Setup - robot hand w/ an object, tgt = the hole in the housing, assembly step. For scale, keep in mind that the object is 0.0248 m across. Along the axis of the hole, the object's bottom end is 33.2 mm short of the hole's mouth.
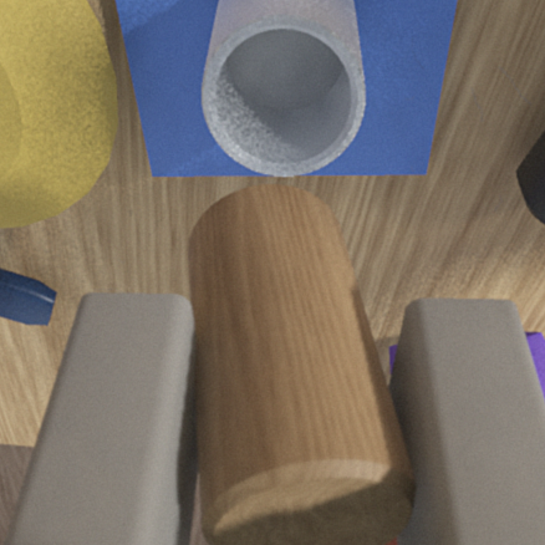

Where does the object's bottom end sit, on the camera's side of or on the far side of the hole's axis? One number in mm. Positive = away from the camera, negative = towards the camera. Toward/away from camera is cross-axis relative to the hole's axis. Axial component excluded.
+6.6
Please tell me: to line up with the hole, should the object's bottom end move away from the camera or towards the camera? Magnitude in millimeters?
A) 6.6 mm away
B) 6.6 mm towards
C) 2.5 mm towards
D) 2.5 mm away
B
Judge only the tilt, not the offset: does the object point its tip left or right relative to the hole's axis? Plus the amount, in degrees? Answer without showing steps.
left, 8°
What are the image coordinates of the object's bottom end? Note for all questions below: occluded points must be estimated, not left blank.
(265, 248)
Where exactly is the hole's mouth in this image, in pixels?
(283, 104)
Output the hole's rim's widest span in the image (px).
137 px
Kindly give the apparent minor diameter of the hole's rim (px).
134 px
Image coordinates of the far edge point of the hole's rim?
(280, 166)
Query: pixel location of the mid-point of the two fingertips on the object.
(296, 357)
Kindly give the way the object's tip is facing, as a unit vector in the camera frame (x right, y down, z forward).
[-0.13, -0.78, 0.61]
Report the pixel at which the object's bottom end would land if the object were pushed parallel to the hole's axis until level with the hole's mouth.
(271, 137)
